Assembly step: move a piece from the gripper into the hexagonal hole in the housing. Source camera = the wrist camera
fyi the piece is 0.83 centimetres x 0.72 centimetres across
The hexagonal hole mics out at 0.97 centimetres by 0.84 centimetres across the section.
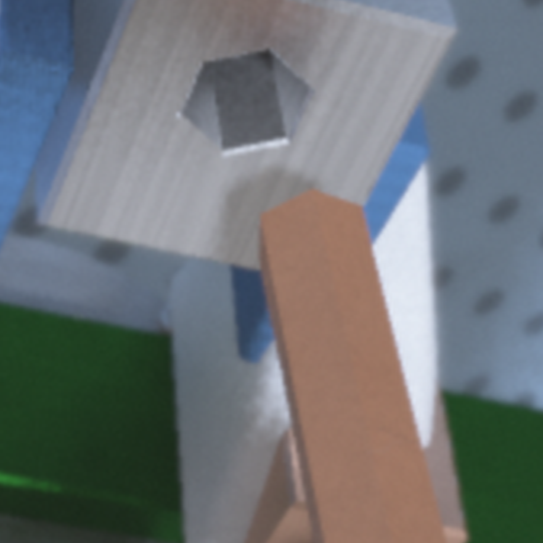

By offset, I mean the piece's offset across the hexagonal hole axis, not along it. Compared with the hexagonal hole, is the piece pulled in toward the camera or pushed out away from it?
Pushed out

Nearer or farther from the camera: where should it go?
nearer

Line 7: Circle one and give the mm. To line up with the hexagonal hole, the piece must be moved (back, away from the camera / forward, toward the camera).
Forward, toward the camera, 3.9 mm

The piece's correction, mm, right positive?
-2.8 mm

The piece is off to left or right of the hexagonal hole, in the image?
Right

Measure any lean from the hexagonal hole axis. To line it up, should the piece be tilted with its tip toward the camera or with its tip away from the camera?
Tilt it 4.5° with its tip away from the camera.

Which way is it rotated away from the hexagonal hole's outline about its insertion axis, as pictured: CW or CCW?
CCW
